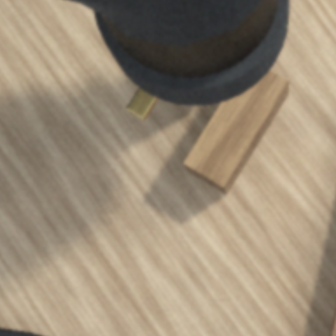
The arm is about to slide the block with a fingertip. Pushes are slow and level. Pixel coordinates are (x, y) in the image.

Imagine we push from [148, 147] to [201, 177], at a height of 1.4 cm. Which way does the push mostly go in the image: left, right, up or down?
right

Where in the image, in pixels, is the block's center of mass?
[237, 127]

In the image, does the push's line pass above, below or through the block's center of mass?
Below it

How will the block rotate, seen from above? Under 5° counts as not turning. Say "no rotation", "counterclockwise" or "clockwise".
counterclockwise
